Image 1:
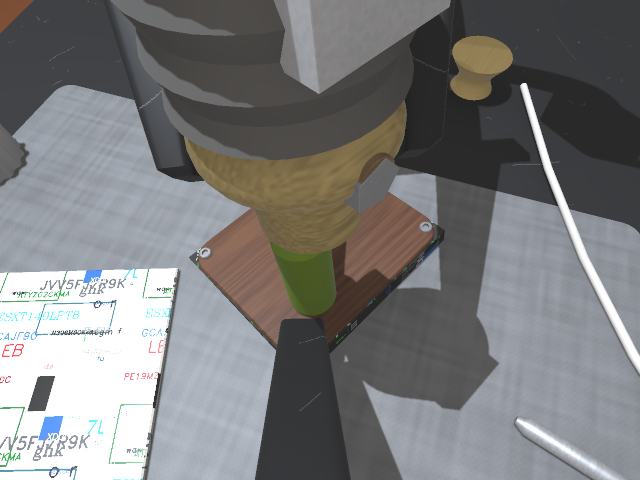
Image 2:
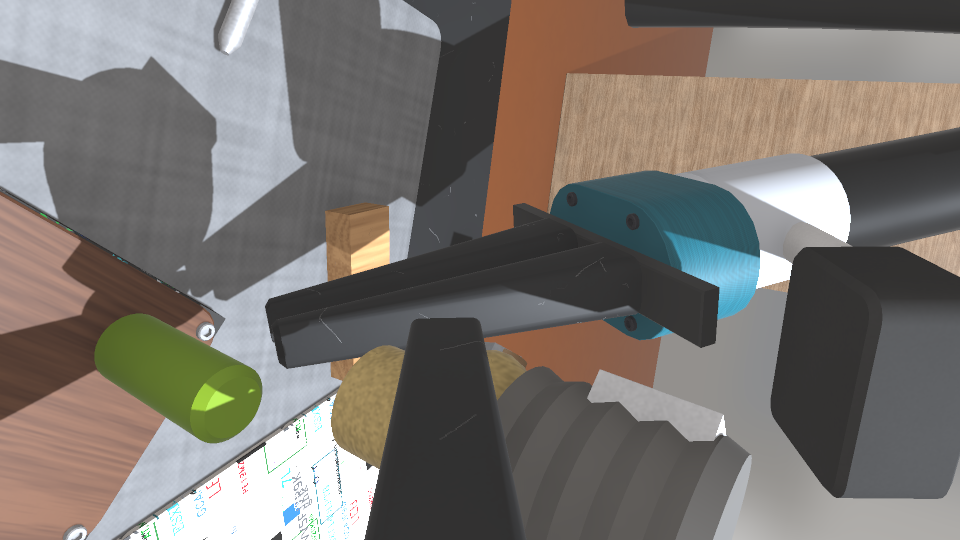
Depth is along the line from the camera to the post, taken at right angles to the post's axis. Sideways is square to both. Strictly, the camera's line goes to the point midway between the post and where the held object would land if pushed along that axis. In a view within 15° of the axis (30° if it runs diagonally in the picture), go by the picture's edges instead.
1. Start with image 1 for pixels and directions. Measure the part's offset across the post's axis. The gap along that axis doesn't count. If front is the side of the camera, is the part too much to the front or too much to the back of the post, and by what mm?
Too much to the front, 15 mm.
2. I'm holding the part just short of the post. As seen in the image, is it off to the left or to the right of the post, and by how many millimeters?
To the right, 4 mm
